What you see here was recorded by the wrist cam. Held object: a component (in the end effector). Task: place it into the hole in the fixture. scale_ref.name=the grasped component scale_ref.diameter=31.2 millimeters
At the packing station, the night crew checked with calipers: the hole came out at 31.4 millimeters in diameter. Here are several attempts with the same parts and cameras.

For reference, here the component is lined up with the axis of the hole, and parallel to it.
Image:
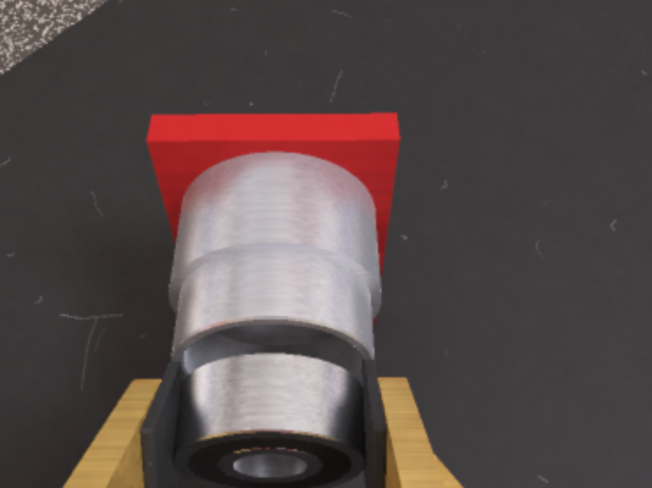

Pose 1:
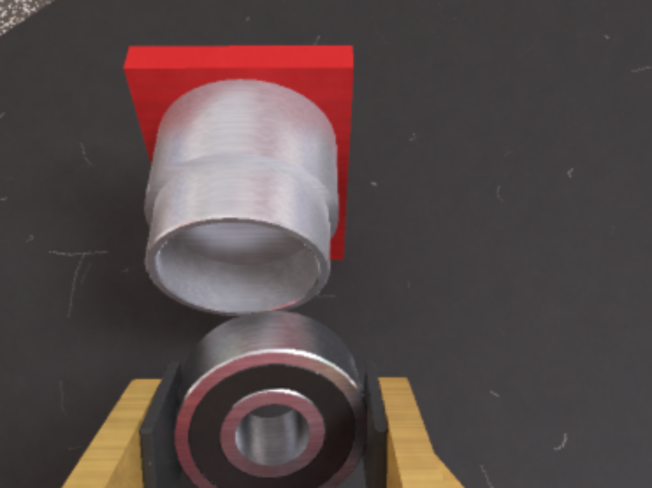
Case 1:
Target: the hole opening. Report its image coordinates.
(238, 272)
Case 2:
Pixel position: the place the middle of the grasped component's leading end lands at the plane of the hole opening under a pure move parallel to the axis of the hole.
(274, 274)

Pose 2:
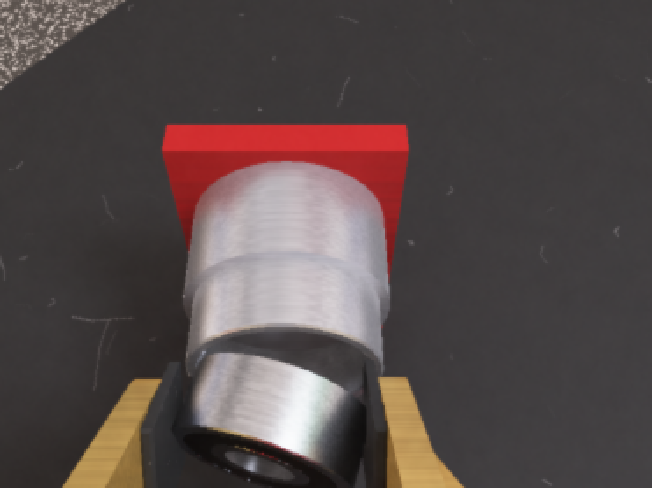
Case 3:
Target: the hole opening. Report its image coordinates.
(285, 372)
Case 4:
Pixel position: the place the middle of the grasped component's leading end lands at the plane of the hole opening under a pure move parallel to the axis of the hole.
(283, 363)

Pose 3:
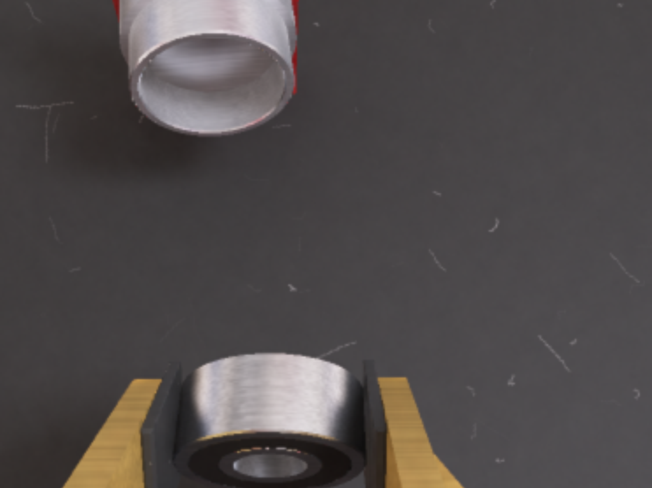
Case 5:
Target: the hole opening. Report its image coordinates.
(213, 89)
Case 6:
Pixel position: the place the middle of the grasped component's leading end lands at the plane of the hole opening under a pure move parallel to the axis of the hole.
(241, 87)

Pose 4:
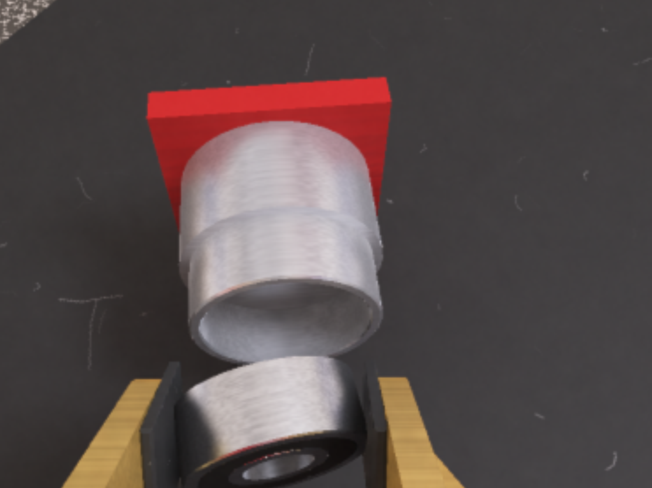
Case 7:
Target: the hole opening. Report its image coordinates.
(286, 327)
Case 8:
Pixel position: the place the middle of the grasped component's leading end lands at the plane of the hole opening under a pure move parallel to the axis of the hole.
(260, 326)

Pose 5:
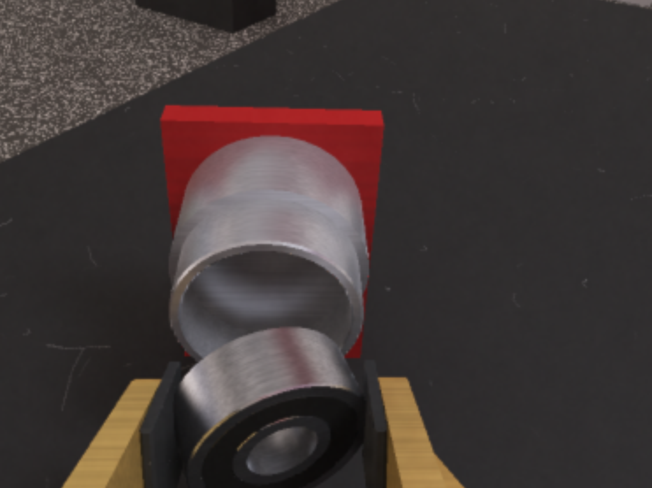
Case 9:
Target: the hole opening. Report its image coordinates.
(266, 319)
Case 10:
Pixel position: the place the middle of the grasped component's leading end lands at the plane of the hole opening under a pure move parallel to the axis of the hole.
(263, 340)

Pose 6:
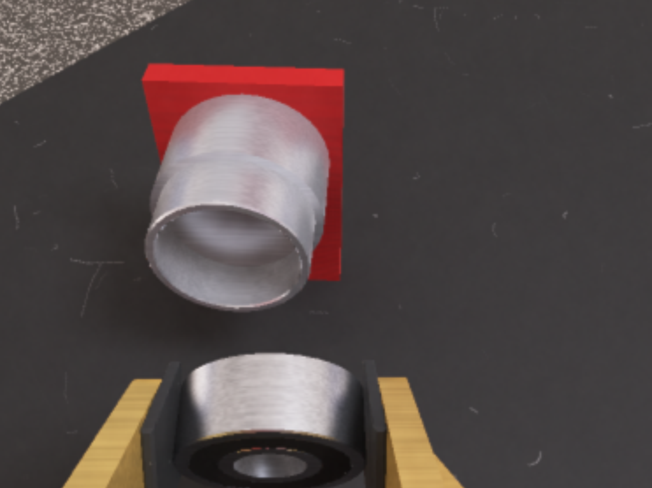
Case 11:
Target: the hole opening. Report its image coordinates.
(227, 262)
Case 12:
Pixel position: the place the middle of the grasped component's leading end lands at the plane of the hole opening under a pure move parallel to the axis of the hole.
(292, 246)

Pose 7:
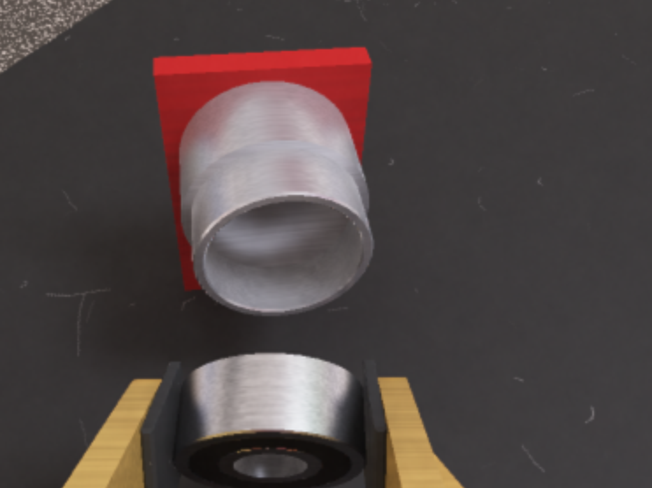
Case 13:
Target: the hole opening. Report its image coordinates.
(285, 260)
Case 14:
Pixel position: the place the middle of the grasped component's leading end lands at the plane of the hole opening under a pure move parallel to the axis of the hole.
(257, 276)
